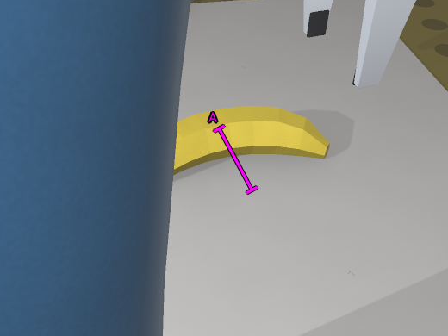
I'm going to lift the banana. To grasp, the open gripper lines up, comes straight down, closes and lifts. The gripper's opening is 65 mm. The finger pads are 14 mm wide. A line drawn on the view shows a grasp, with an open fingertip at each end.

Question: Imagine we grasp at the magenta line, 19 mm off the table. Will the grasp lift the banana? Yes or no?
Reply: No
